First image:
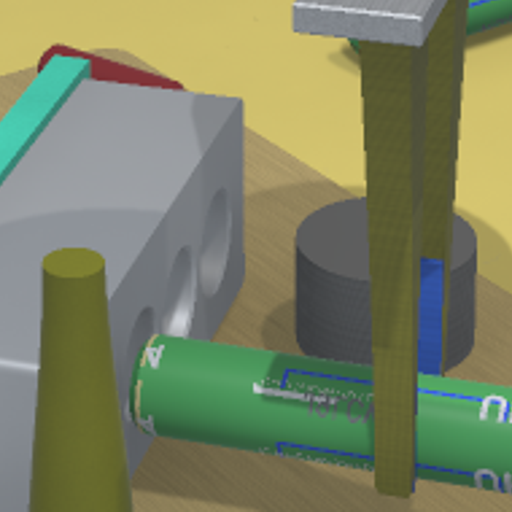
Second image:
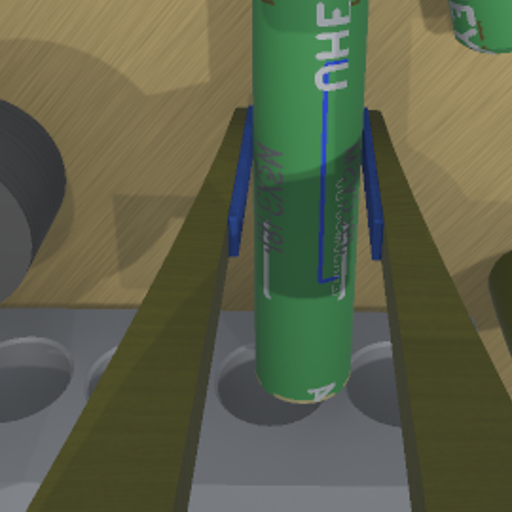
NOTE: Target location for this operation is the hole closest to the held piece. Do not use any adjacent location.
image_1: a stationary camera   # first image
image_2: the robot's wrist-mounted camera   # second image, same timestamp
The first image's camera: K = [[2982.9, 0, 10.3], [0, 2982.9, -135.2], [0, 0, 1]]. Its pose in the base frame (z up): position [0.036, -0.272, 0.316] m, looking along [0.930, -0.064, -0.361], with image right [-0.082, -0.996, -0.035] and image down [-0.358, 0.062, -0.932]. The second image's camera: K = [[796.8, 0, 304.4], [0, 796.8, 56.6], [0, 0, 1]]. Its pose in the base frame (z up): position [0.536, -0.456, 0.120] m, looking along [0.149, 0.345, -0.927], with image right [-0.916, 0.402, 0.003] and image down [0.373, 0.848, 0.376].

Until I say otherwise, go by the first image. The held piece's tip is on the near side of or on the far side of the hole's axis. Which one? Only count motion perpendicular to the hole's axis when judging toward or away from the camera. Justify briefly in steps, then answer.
The first image: tip at (141, 382), hole at (140, 365)
The second image: tip at (302, 373), hole at (271, 380)
Let g be the gap along the axis, d the offset away from the first image's camera, and s the offset downward in the first image
s ≈ 3.4 mm
In the first image it looks 0.7 mm out along the axis: 0.96 g + 0.27 d = 0.7
In the second image it looks 6.9 mm across the axis (right is positive): -0.83 d + 0.56 s = 6.9
Solving: g = 2.4 mm, d = -6.0 mm
So: near side
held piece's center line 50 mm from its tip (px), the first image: (369, 418)
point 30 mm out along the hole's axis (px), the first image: (274, 386)
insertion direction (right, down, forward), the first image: [-0.94, -0.09, 0.33]
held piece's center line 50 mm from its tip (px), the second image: (306, 179)
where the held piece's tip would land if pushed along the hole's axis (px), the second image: (302, 381)
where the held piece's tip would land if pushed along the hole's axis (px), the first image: (131, 380)
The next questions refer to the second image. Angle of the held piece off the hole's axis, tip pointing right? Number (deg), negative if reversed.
0
